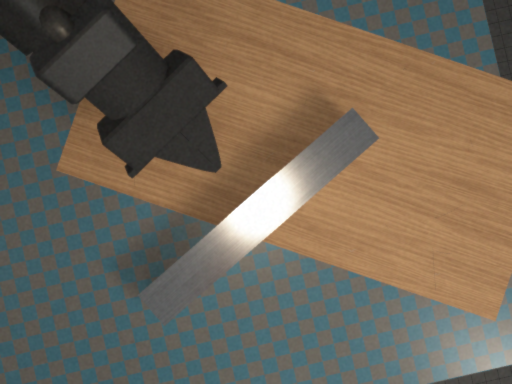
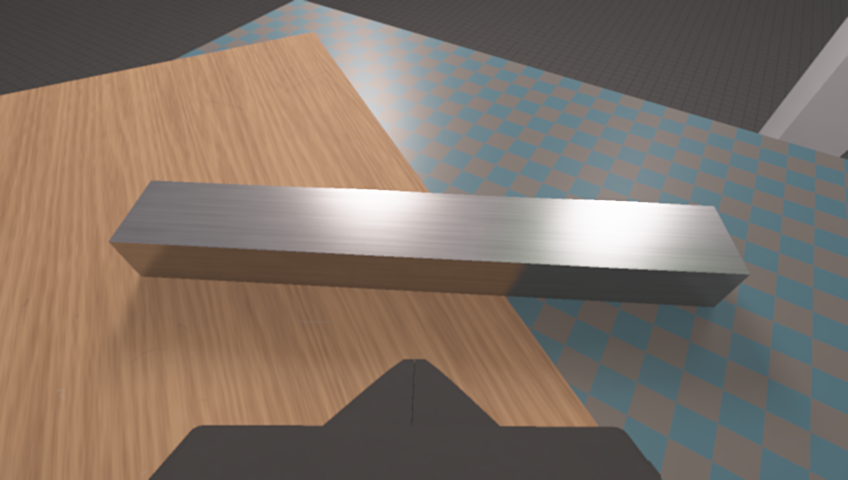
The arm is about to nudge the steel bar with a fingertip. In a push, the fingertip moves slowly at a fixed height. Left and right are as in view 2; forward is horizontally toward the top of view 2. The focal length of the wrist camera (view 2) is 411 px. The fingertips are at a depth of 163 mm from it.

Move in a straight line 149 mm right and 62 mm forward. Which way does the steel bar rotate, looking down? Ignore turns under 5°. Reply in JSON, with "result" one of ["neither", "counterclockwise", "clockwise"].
{"result": "counterclockwise"}

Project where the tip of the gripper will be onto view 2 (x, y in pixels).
(717, 250)

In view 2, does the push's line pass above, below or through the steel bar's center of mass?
Below it
